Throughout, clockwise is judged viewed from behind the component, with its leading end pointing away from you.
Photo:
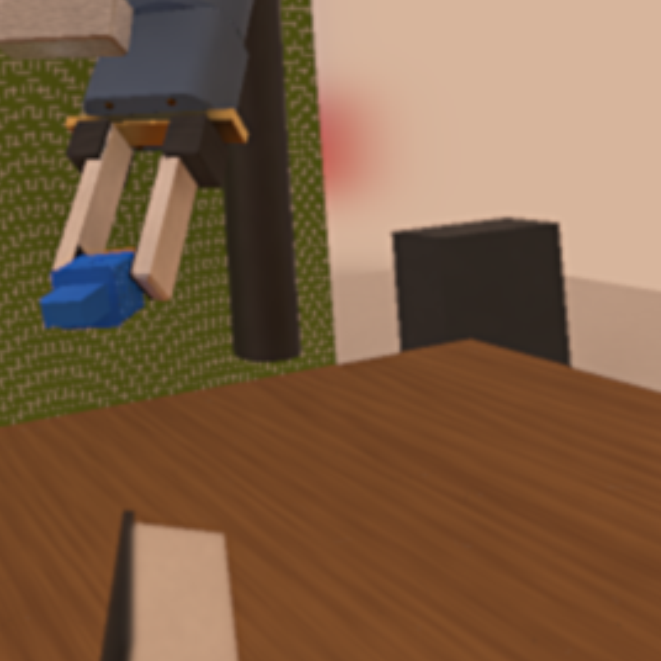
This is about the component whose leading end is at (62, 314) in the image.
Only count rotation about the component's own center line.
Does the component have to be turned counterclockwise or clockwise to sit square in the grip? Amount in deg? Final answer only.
5 deg counterclockwise

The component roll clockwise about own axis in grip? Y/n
Yes
